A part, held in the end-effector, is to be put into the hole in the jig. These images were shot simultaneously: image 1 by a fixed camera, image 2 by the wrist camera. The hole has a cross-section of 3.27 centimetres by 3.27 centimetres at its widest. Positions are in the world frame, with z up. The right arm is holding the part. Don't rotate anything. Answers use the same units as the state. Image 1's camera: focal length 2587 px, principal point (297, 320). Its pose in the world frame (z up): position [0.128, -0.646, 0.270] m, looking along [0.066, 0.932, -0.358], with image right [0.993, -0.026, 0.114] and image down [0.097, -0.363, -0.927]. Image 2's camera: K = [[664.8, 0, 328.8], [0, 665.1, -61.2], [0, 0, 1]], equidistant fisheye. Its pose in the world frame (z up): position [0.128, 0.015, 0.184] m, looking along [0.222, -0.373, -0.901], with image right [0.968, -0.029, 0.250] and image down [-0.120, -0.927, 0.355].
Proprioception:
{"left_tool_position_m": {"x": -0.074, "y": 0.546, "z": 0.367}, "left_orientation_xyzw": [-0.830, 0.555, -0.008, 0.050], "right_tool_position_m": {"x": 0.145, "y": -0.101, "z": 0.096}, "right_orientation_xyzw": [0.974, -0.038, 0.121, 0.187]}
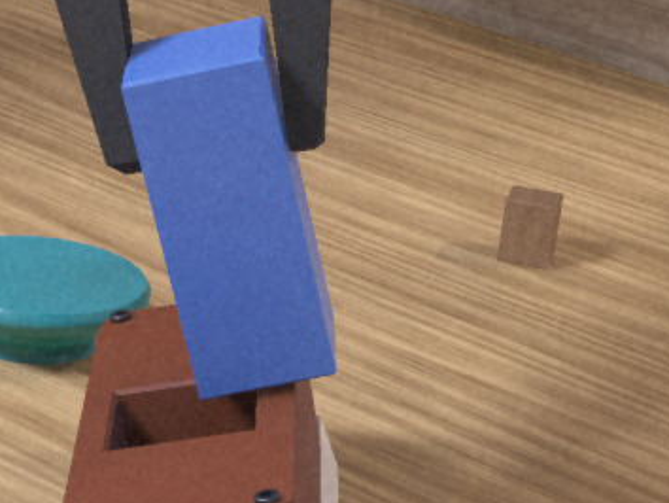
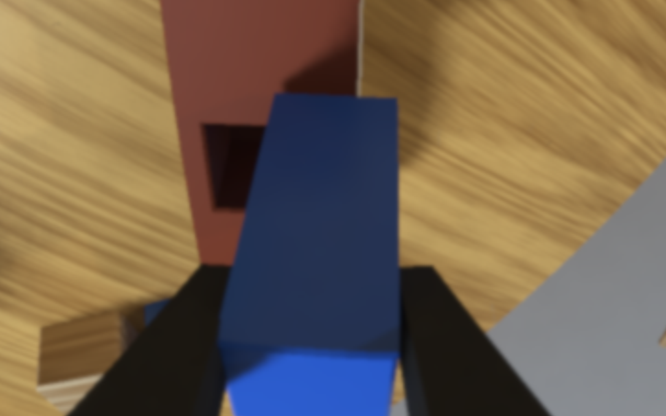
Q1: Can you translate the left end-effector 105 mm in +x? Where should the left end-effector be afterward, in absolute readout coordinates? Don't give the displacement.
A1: {"x": 0.031, "y": 0.546, "z": 0.367}
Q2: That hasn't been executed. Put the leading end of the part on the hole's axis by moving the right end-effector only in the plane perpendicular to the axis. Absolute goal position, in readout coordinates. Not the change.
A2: {"x": 0.126, "y": -0.115, "z": 0.091}
